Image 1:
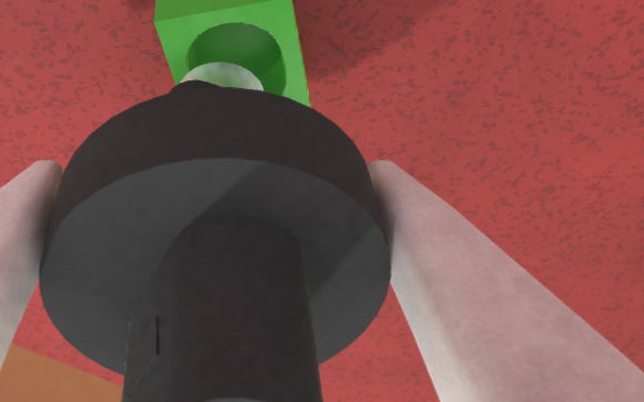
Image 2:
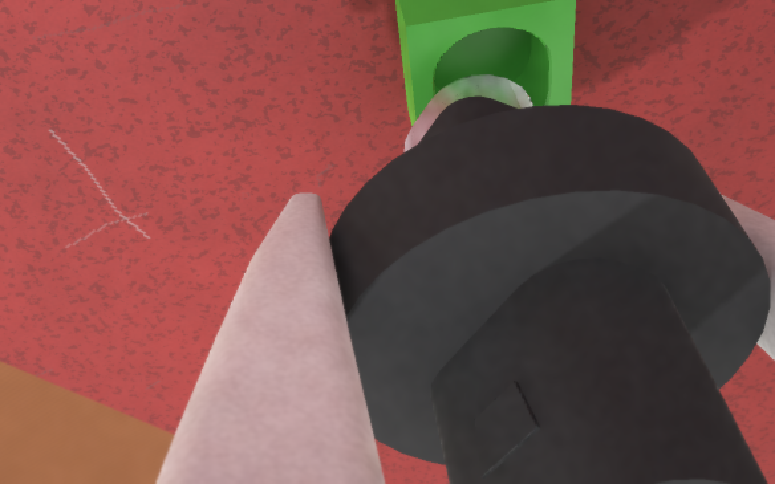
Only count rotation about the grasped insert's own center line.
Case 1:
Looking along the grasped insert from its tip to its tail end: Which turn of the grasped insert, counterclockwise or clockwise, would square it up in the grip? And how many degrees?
Clockwise, 23°

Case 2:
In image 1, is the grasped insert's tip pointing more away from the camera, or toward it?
Away
